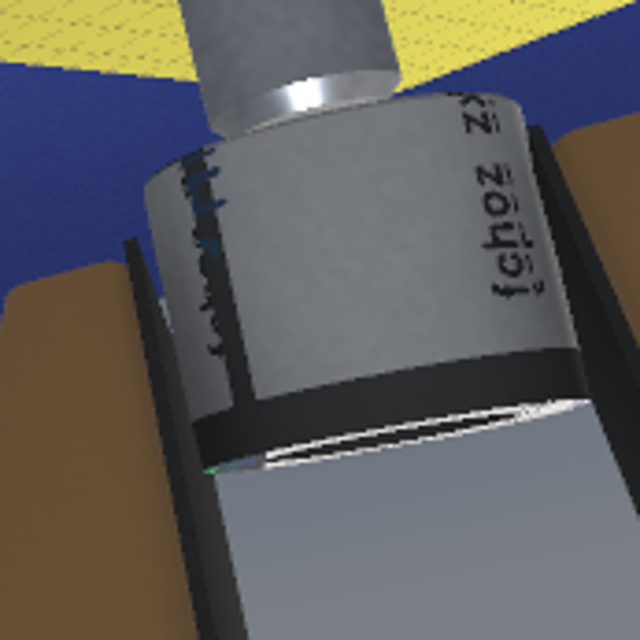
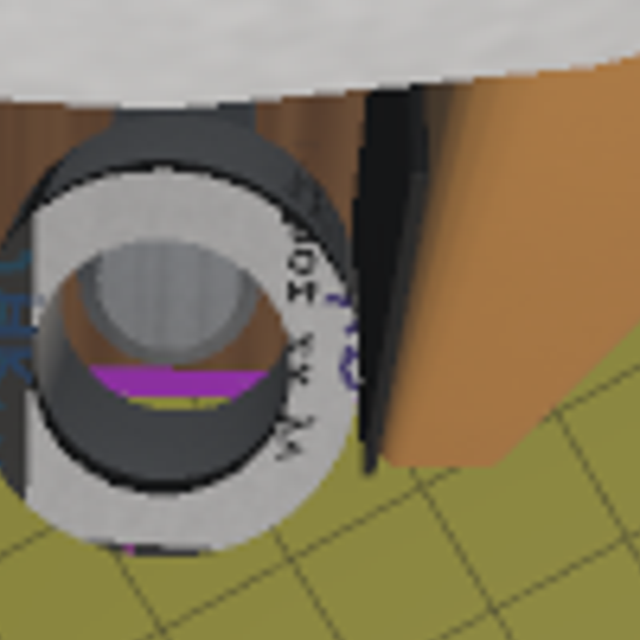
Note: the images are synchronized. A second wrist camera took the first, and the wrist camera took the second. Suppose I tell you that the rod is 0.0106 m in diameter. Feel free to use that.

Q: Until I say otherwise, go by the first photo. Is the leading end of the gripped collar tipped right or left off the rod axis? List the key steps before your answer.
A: Leading end at [326, 148]
10 mm back along its center line: [366, 325]
If it were straight, that would be at [372, 324]
The difference has a component of 6.9 px left
At about 19.23 px/mm, that's 6.9 / 19.23 = 0.4 mm
Its rear end leans asin(0.4 / 10) = 2° that way, so its leading end points right
So: Right

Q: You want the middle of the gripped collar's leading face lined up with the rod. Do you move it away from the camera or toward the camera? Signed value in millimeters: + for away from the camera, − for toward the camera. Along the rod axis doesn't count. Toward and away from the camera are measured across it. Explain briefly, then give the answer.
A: The first photo: leading end at [326, 148], rod at [310, 123]
The second photo: leading end at [177, 295], rod at [169, 279]
Let g be the gap along the axis, d the offset away from the first photo's camera, and s the offset to the right in the first photo
s ≈ 0.5 mm
In the first photo it looks 1.6 mm out along the axis: 0.98 g + 0.2 d = 1.6
In the second photo it looks 0.8 mm out along the axis: 0.23 g + 0.97 d - 0.12 s = 0.8
Solving: g = 1.5 mm, d = 0.5 mm
So: -0.5

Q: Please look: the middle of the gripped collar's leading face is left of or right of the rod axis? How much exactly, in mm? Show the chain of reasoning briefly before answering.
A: Leading end at [326, 148], rod at [310, 123]
Gap along the axis ≈ 1.5 mm
Pushed straight on, it lands at [320, 123]
Its miss has a component of 9.4 px right
Scale that way ≈ 18.9 px/mm
Offset = 9.4 / 18.9 = 0.5 mm
So: Right, 0.5 mm
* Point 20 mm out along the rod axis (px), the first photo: [403, 480]
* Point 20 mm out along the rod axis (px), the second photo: [160, 370]
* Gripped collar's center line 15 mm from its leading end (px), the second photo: [162, 363]
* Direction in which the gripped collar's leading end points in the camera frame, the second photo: [0.07, -0.37, 0.93]
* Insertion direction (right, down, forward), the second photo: [0.04, -0.37, 0.93]
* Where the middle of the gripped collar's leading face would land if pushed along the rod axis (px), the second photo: [178, 289]

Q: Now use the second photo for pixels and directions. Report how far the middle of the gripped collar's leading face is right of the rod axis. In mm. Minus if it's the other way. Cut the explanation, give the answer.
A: +0.5
